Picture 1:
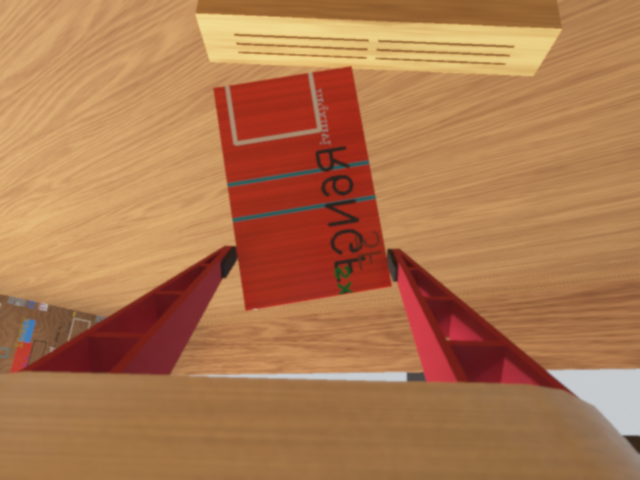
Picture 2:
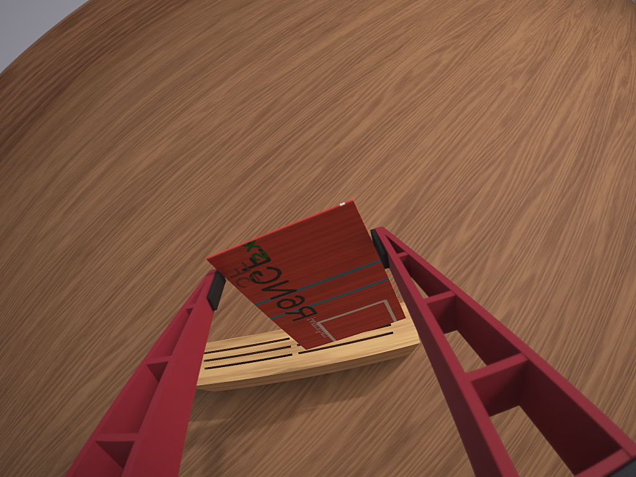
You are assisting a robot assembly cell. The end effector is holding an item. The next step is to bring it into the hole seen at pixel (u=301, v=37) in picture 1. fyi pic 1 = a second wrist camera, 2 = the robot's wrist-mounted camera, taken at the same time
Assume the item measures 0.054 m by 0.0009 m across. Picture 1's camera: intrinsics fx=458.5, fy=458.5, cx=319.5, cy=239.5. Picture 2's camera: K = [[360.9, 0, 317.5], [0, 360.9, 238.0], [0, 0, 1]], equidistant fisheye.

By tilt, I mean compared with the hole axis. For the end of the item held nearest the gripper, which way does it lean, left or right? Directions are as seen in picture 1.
right
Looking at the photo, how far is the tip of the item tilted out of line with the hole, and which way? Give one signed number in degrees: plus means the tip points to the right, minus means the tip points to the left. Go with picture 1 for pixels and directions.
-14.3°
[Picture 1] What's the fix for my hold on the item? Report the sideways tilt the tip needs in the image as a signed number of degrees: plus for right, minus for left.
14.3°
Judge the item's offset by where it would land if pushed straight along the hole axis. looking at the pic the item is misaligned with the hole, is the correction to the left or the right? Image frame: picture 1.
to the right
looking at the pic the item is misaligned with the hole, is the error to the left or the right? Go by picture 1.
to the left
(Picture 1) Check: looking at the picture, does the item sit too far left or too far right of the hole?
Too far left
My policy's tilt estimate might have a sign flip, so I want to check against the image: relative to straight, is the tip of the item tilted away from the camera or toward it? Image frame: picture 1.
The tip is tilted toward the camera.
